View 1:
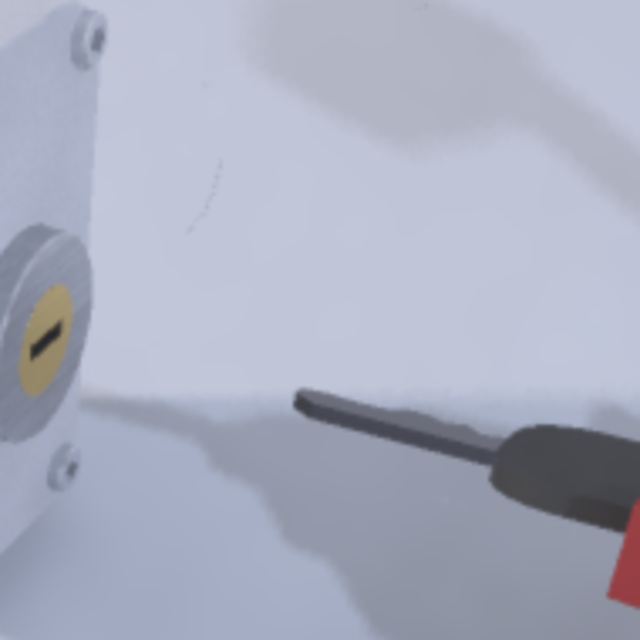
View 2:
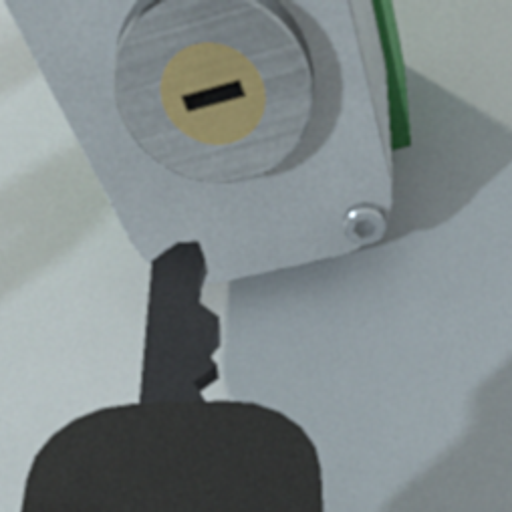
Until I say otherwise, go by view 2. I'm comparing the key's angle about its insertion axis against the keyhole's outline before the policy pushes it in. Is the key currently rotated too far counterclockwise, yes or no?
No.

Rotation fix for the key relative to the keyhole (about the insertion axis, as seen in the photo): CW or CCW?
CCW

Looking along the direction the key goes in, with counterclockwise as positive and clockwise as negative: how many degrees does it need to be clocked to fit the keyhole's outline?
15°

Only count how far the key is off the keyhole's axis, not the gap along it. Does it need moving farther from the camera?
Yes.

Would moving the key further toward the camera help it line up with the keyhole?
No

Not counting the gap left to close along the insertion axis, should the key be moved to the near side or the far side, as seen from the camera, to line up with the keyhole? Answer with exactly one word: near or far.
far

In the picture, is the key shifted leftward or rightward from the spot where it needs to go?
It's shifted leftward.

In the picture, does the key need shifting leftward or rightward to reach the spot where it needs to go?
It needs shifting rightward.

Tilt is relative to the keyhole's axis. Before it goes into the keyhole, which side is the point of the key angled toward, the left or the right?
It's angled toward the left.

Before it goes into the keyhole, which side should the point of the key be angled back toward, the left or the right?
It should be angled back toward the right.

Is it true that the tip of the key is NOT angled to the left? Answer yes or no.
no
